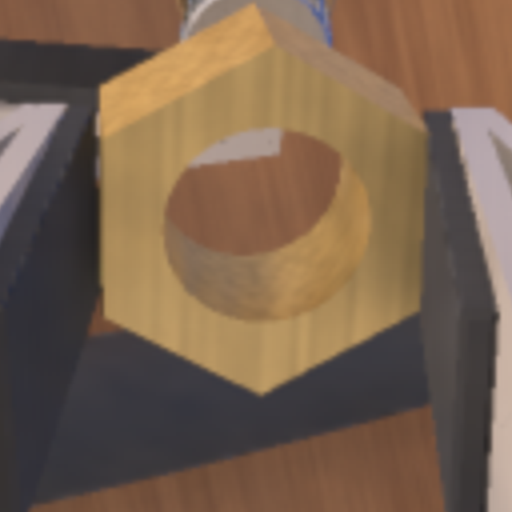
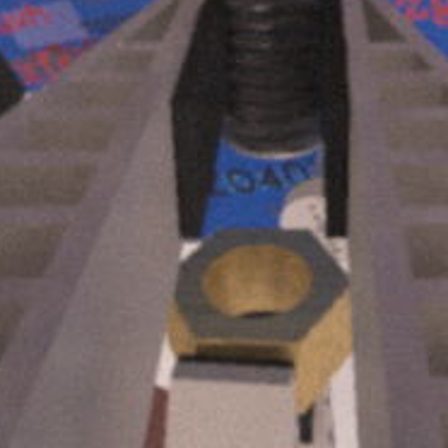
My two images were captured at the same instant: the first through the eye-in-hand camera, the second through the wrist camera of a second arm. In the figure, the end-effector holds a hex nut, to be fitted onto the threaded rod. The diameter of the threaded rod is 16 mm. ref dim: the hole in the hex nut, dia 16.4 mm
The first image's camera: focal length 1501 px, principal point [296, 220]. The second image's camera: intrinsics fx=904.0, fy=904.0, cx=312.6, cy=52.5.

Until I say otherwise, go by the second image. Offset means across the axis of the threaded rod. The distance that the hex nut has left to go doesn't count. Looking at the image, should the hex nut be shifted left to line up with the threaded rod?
No
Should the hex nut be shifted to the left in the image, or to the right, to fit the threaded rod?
It should be shifted to the right.
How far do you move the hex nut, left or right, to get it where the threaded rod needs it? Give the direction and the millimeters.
3.1 mm right
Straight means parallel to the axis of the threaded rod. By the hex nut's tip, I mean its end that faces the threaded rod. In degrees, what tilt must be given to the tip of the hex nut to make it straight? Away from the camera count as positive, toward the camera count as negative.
+6°
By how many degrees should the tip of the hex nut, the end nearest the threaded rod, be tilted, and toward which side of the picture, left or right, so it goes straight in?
2° to the right
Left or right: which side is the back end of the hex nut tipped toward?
Right
